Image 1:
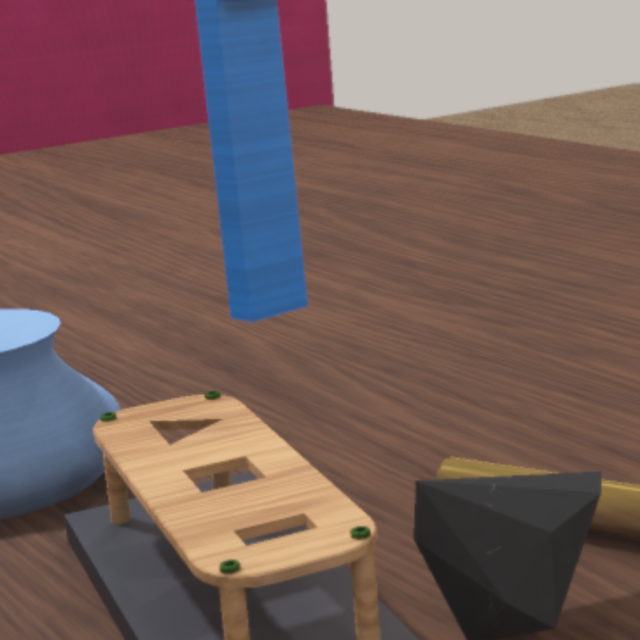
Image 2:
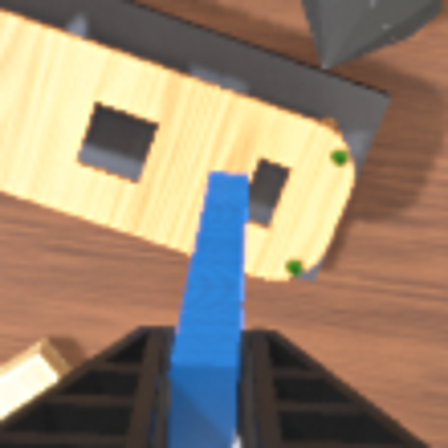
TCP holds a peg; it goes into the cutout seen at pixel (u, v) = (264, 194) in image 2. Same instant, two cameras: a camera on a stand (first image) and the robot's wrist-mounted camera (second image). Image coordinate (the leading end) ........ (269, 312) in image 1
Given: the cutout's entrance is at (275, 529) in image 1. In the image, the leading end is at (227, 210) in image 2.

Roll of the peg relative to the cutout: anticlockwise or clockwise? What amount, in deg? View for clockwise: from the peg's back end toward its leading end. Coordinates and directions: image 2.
anticlockwise, 18 deg

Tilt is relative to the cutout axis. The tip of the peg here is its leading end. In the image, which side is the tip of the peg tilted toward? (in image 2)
Right

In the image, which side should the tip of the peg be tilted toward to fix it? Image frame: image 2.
Left

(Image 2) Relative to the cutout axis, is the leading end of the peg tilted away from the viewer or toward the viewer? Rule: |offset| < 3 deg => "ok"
ok

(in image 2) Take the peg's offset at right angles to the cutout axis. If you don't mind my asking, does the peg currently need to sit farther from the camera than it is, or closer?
farther

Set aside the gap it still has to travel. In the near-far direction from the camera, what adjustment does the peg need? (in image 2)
Move it farther from the camera.

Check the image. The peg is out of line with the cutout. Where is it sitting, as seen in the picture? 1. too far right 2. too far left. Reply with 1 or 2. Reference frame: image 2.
2
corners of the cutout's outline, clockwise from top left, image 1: (233, 530), (304, 513), (318, 527), (246, 545)
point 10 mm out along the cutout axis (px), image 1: (271, 484)
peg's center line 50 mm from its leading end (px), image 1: (244, 74)
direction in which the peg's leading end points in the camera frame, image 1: [0.08, 0.98, 0.20]
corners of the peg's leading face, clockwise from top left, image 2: (208, 171), (249, 173), (246, 249), (206, 247)
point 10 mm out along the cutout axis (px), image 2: (266, 207)
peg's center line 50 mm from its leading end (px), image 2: (214, 319)
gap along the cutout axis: 43 mm
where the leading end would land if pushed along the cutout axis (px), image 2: (226, 150)
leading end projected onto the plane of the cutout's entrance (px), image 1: (286, 502)

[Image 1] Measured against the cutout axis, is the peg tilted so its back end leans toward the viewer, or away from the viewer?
away
